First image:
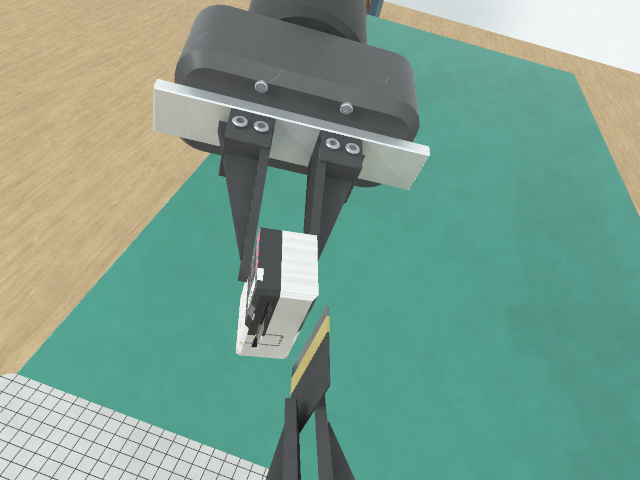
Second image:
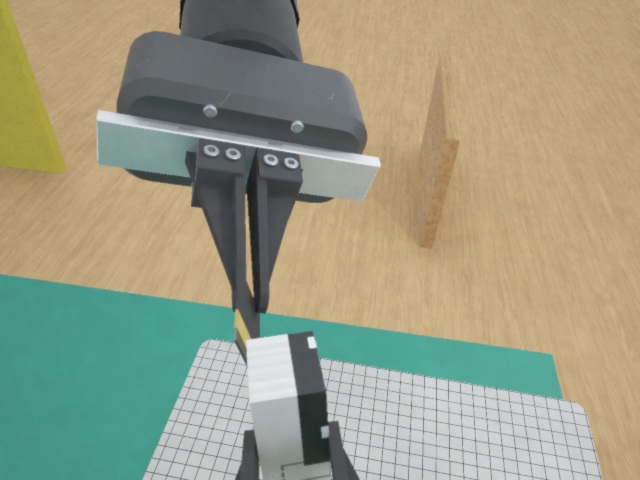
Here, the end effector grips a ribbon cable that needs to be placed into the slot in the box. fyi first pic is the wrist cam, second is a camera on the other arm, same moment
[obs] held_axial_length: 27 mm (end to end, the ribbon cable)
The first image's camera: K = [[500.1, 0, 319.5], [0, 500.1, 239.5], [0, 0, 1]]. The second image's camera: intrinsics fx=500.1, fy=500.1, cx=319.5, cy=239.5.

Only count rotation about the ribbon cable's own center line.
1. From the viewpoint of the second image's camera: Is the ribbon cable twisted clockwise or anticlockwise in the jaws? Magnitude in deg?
25 degrees anticlockwise
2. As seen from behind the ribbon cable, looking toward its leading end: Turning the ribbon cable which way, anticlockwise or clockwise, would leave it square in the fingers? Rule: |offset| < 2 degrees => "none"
Anticlockwise
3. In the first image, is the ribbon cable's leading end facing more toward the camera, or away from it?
Away
